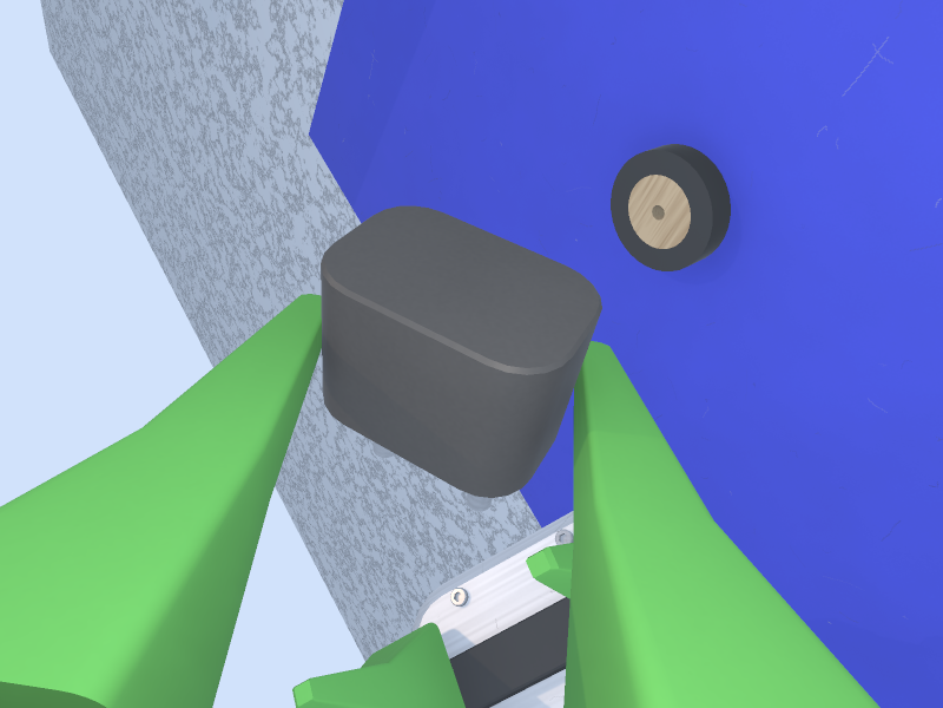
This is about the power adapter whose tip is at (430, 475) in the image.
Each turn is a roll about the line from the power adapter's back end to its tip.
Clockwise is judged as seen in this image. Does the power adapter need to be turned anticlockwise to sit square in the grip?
Yes
